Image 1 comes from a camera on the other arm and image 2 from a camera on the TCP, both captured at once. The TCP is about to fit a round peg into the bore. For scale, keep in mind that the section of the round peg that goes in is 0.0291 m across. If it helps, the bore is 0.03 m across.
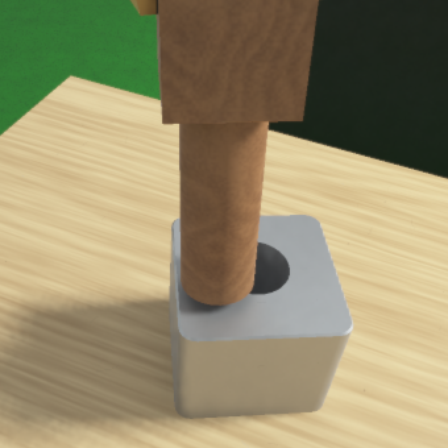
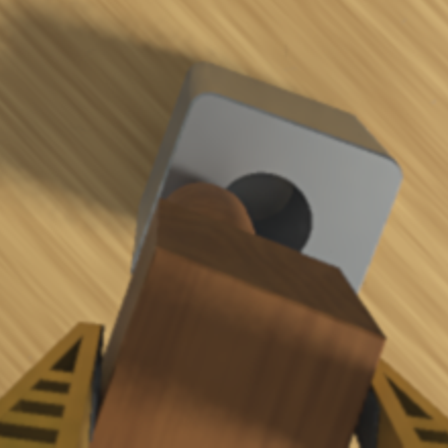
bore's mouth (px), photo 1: (253, 266)
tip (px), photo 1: (217, 279)
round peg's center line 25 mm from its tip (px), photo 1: (219, 229)
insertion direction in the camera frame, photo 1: [-0.07, 0.71, 0.70]
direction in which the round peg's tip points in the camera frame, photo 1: [-0.03, 0.79, 0.62]
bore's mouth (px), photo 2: (263, 220)
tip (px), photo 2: (202, 230)
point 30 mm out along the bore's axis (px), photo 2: (274, 258)
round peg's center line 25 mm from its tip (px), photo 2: (206, 252)
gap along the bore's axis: 2.8 mm
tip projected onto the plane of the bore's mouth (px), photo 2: (202, 226)
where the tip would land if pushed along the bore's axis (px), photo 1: (216, 284)
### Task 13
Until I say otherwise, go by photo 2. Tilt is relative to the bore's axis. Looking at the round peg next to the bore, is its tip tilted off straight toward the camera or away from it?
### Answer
Its tip is tilted off away from the camera.
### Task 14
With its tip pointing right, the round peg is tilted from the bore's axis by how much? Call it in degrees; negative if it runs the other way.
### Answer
-2
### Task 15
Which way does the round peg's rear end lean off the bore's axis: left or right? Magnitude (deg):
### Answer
2° right
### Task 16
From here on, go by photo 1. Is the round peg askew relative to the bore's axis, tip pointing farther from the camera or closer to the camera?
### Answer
closer
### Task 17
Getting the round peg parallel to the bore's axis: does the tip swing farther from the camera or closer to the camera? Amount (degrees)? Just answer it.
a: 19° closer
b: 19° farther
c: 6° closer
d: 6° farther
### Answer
d
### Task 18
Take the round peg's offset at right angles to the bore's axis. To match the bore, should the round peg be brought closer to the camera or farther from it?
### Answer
Farther
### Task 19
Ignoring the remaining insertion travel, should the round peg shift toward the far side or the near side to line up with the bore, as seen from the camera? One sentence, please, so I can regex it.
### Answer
It should shift toward the far side.
